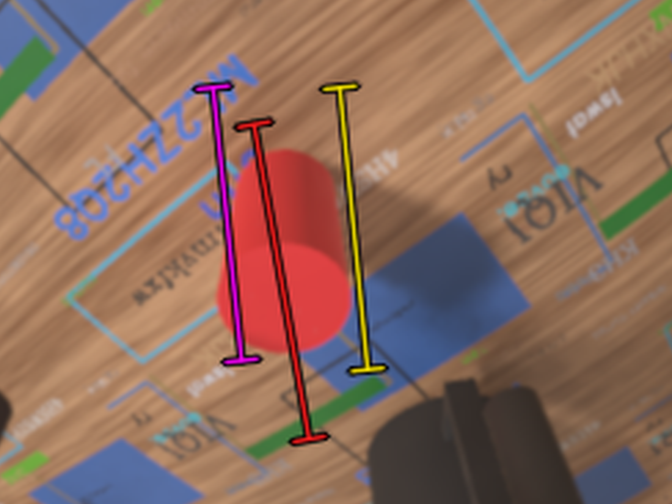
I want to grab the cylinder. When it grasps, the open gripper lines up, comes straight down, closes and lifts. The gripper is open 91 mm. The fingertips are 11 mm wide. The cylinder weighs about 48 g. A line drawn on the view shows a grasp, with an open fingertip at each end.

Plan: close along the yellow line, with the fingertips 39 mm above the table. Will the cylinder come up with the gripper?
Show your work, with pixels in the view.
Open fingertips: (339, 87) and (367, 369)
Way in: clear.
The fingers overlap it by 22 mm from their tips.
They meet a corner or a slope.
That's too steep for friction to hold.
Answer: No.
